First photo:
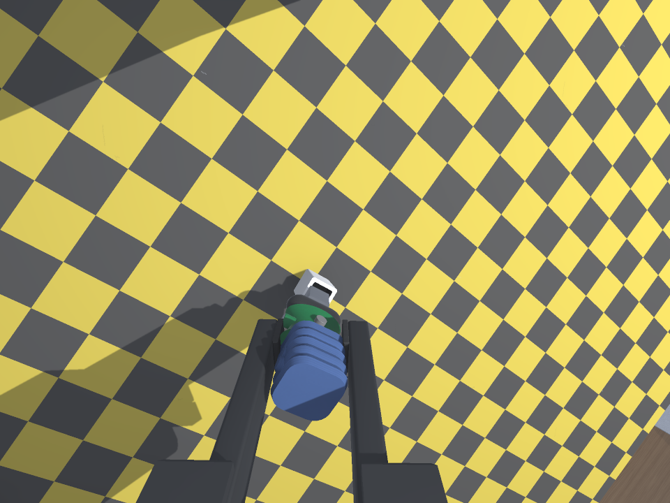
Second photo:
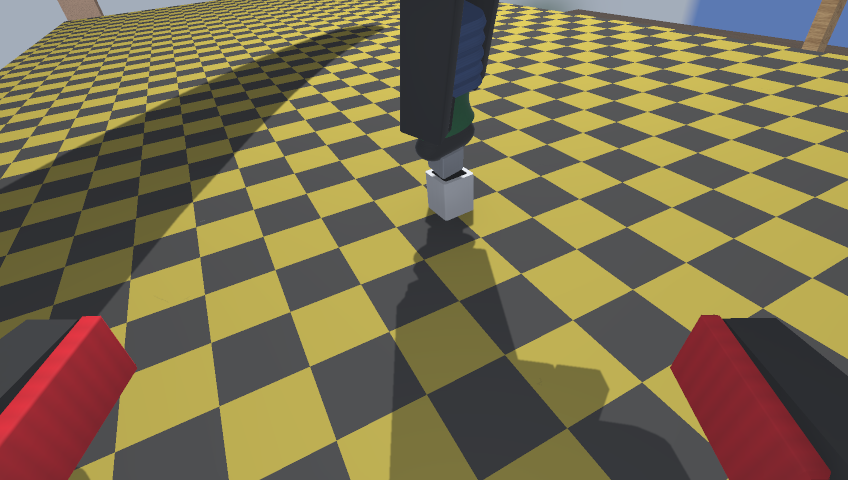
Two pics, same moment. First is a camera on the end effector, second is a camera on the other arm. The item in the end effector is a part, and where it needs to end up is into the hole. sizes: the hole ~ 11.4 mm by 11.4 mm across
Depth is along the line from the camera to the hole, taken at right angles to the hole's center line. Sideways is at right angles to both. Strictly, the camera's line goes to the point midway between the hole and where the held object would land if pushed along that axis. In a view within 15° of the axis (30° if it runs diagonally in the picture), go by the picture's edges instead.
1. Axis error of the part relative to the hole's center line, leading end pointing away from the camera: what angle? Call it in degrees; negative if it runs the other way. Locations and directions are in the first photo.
-1.0
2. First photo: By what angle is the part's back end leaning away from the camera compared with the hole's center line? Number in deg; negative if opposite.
1.0
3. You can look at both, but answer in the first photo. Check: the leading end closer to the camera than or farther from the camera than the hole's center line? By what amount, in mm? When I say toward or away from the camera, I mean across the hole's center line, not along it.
closer, 1.6 mm
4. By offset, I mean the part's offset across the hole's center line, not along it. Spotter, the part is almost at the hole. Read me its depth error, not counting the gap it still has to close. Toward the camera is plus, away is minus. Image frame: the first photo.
+1.6 mm
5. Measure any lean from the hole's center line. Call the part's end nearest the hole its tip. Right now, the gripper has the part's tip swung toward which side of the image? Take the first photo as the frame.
Right
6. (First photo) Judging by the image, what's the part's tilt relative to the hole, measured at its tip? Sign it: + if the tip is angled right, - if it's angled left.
15.6°
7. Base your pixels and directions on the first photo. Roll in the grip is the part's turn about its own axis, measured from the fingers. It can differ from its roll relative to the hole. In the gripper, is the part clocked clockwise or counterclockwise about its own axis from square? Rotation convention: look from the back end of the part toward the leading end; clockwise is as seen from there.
clockwise
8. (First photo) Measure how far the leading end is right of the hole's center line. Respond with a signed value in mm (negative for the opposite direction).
-1.9
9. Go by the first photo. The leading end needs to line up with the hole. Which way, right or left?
right
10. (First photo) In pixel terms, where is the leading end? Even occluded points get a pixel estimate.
(314, 297)
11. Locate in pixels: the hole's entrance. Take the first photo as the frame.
(318, 296)
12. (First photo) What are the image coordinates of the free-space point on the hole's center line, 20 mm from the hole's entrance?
(326, 309)
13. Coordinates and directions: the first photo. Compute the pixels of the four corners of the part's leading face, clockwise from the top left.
(310, 285), (328, 294), (318, 310), (301, 301)
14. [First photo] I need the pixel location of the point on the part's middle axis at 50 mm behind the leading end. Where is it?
(310, 362)
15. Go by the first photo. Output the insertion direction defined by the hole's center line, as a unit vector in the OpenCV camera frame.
[-0.26, -0.19, 0.95]
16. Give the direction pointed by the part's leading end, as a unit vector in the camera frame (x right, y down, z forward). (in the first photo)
[-0.03, -0.34, 0.94]
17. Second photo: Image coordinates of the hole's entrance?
(449, 172)
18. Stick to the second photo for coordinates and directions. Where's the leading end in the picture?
(445, 167)
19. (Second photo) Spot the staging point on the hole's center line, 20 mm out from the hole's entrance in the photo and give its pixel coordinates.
(447, 129)
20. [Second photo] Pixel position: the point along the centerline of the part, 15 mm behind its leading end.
(445, 140)
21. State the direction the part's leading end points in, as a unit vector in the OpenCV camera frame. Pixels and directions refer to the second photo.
[0.04, 0.61, 0.79]
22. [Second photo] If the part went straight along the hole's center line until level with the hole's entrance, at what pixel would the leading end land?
(445, 174)
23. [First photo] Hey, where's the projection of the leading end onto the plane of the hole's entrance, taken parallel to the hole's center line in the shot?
(313, 295)
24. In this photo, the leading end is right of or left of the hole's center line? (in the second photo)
left
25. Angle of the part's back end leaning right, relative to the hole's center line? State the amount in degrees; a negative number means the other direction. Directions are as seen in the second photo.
2.2
